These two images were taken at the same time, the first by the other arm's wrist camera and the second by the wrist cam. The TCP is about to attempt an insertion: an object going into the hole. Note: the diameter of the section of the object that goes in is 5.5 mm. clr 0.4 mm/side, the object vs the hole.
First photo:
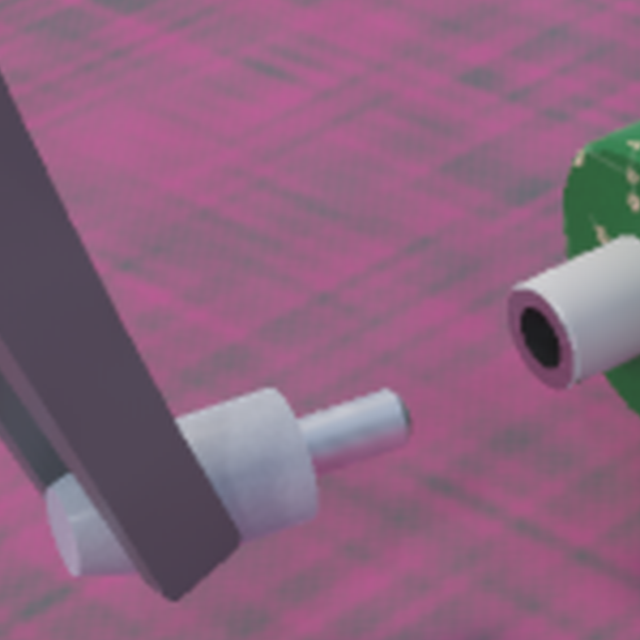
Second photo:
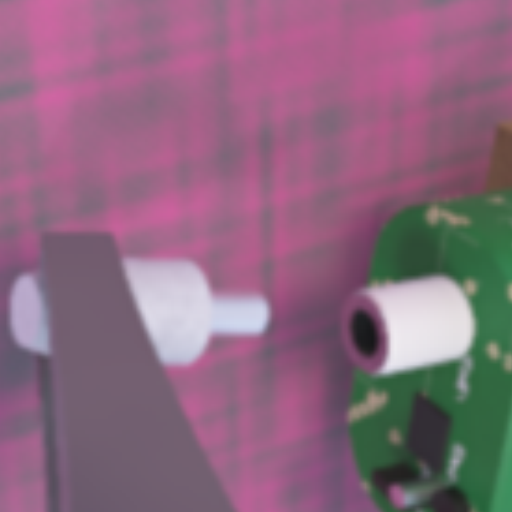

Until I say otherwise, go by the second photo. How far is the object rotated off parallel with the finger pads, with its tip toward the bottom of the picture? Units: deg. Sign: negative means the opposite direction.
11

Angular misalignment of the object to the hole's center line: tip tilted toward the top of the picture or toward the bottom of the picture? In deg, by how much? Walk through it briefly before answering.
Tip at (259, 312)
30 mm back along its center line: (40, 311)
If it were straight, that would be at (34, 354)
The difference has a component of 40.5 px toward the top of the picture
At about 8.74 px/mm, that's 40.5 / 8.74 = 4.6 mm
Its back end leans asin(4.6 / 30) = 9° that way, so its tip points toward the bottom of the picture
=> 9 deg down

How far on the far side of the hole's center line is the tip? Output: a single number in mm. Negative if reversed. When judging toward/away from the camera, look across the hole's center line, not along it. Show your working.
The second photo: tip at (259, 312), hole at (364, 333)
The first photo: tip at (403, 415), hole at (540, 338)
Let g be the gap along the axis, d the offset away from the second photo's camera, and s the offset downward in the second photo
s ≈ -4.9 mm
In the second photo it looks 11.6 mm out along the axis: 0.83 g + 0.55 d + 0.01 s = 11.6
In the first photo it looks 0.9 mm across the axis (down is positive): 1.0 d + 0.04 s = 0.9
Solving: g = 13.3 mm, d = 1.1 mm
=> 1.1

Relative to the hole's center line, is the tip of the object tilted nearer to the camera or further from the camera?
further
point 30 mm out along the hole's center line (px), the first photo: (262, 472)
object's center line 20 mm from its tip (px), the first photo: (193, 487)
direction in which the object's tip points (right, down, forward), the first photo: [0.84, -0.26, 0.47]
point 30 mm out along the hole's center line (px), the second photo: (149, 375)
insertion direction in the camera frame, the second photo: [0.94, -0.14, 0.30]
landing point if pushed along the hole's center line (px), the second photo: (351, 295)
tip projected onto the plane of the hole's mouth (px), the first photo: (521, 357)
